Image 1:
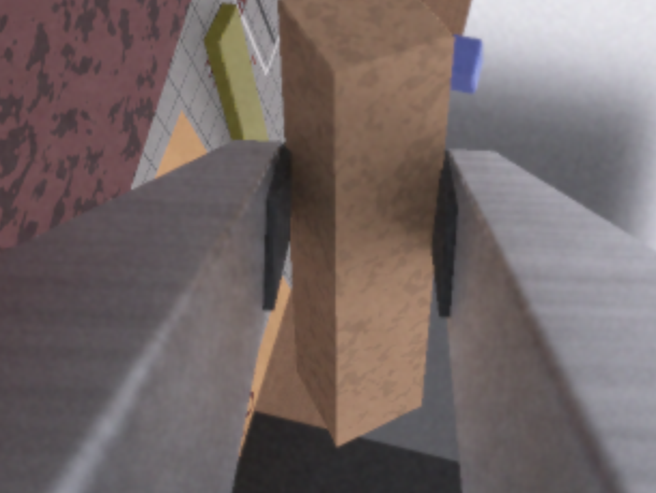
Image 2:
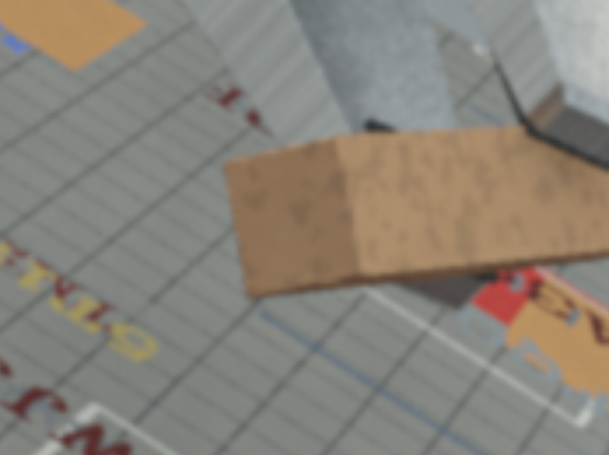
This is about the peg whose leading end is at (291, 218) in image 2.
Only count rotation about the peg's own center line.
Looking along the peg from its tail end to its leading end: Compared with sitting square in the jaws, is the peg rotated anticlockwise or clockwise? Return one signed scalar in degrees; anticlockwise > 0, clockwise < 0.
29
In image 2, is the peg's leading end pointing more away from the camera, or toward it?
toward
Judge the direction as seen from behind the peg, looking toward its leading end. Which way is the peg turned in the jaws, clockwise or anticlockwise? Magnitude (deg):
anticlockwise, 29°
